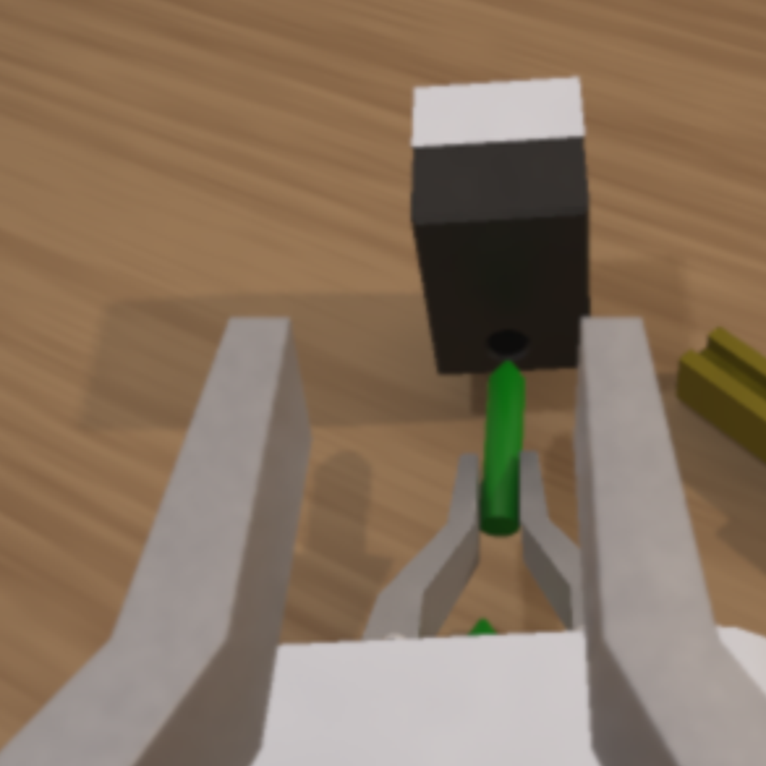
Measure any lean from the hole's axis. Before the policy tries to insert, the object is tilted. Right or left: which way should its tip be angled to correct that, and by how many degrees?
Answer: Left, 4 degrees
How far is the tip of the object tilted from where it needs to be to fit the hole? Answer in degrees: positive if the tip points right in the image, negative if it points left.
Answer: +4°
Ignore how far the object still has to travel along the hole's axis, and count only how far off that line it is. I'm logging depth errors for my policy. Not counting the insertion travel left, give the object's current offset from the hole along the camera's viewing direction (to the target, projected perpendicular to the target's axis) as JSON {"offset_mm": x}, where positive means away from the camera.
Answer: {"offset_mm": -3.6}
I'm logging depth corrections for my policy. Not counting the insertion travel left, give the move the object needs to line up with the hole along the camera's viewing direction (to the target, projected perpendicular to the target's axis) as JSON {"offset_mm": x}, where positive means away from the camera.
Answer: {"offset_mm": 3.6}
